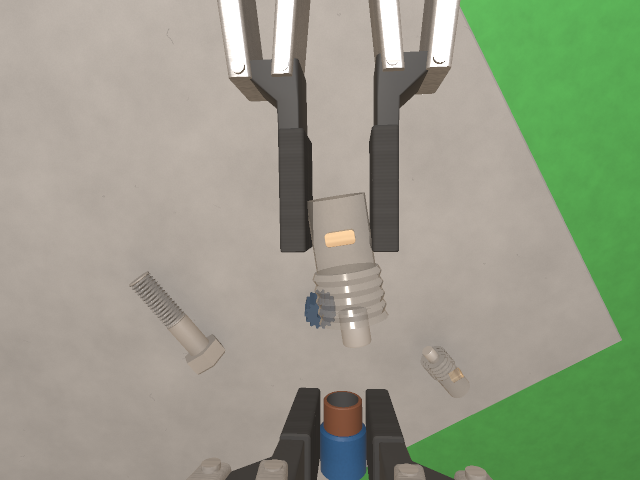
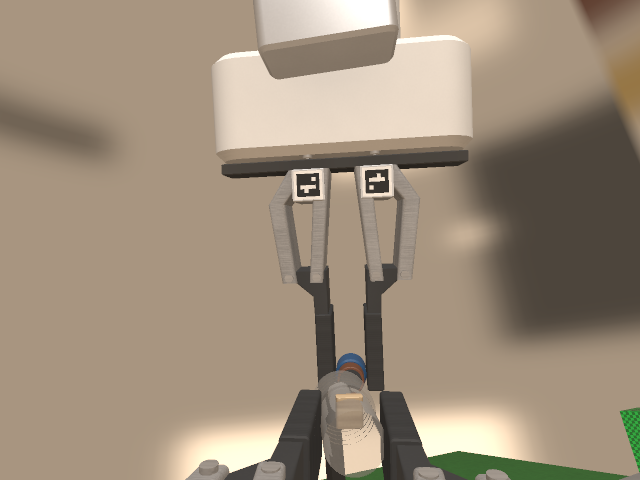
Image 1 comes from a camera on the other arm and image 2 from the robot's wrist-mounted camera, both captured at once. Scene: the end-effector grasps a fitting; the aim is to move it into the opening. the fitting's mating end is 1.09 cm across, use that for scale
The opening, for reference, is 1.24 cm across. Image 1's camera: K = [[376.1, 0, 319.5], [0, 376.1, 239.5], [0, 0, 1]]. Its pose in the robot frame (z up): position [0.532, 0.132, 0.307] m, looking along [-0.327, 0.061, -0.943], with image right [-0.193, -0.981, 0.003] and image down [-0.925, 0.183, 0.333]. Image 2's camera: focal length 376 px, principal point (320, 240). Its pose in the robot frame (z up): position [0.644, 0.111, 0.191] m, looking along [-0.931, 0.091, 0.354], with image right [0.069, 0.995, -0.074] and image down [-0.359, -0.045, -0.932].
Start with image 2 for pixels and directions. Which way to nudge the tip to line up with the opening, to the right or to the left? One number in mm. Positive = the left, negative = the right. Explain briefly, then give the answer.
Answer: Tip at (338, 392), opening at (350, 380)
Gap along the axis ≈ 22.6 mm
Pushed straight in, it lands at (340, 379)
Its miss has a component of 10.7 px to the left
Scale that way ≈ 1.83 px/mm
Offset = 10.7 / 1.83 = 5.8 mm
So: -5.8
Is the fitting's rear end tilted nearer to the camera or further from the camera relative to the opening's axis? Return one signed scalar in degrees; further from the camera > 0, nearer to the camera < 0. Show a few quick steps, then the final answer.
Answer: Tip at (338, 392)
50 mm back along its center line: (353, 437)
If it were straight, that would be at (333, 438)
The difference has a component of 3.1 px nearer to the camera
At about 2.89 px/mm, that's 3.1 / 2.89 = 1.1 mm
Its rear end leans asin(1.1 / 50) = 1° that way, so its tip points further from the camera
So: -1
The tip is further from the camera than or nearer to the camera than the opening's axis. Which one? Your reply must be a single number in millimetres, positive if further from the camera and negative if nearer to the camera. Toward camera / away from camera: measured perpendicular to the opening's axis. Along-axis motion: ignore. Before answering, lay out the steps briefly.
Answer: Image 2: tip at (338, 392), opening at (350, 380)
Image 1: tip at (357, 342), opening at (342, 399)
Let g be the gap along the axis, d the offset away from image 2's camera, and s the offset to the right in image 2
s ≈ -5.8 mm
In image 2 it looks 5.7 mm out along the axis: 0.28 g + 0.96 d + 0.05 s = 5.7
In image 1 it looks 19.7 mm out along the axis: 0.9 g + 0.44 d + 0.05 s = 19.7
Solving: g = 22.3 mm, d = -0.3 mm
So: -0.3
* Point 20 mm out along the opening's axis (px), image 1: (342, 348)
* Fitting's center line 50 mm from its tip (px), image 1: (337, 211)
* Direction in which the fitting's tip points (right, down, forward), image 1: [0.15, 0.99, 0.05]
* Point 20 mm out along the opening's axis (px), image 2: (350, 392)
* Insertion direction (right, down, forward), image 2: [0.09, 0.07, 0.99]
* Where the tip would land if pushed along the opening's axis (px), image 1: (357, 400)
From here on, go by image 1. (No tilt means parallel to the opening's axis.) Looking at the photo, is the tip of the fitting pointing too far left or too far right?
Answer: It's pointing too far right.
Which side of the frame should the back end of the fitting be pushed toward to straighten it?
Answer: Right
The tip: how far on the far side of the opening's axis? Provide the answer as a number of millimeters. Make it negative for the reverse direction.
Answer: -1.0
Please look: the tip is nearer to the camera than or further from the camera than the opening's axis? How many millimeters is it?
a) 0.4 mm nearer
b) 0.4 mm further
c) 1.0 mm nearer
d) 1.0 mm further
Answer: c
